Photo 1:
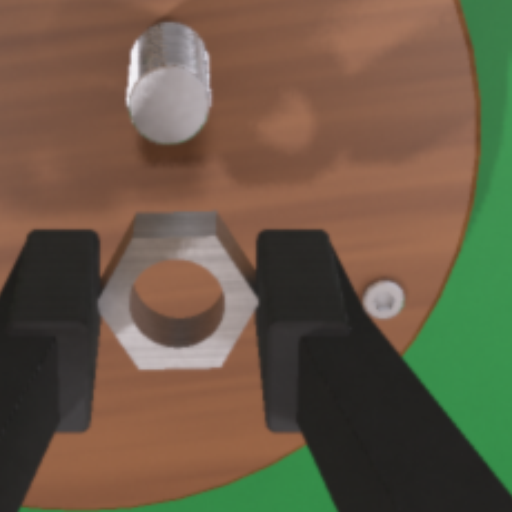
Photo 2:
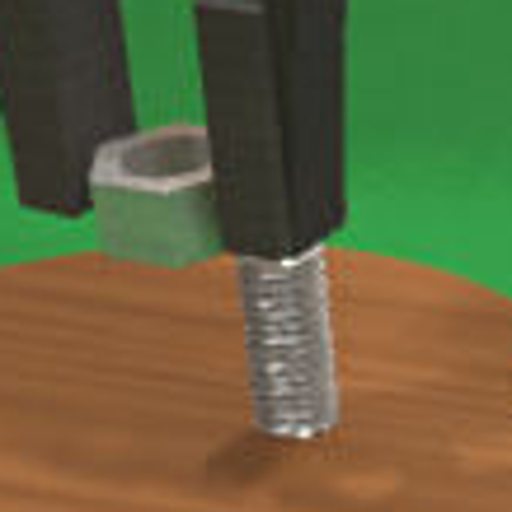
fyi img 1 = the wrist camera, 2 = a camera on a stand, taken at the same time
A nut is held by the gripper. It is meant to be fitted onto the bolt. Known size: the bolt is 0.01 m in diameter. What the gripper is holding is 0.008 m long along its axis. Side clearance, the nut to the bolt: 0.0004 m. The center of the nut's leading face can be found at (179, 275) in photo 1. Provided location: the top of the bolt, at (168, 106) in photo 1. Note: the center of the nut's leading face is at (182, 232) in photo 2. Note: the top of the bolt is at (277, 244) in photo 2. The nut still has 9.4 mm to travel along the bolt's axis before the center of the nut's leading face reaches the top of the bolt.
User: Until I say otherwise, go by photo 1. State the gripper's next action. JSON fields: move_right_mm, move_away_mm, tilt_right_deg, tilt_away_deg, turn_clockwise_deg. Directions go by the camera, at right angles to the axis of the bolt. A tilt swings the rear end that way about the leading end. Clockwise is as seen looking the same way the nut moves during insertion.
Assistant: {"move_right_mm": -1.4, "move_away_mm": -17.7, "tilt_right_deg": 2, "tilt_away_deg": 0, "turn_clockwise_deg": 0}
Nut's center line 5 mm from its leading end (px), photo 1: (177, 292)
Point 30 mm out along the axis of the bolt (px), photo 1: (167, 191)
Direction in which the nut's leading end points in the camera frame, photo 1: [0.03, -0.40, 0.92]
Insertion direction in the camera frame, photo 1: [0.00, -0.40, 0.92]
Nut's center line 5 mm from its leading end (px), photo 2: (175, 188)
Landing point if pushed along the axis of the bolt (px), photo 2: (192, 313)
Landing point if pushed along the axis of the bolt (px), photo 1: (179, 246)
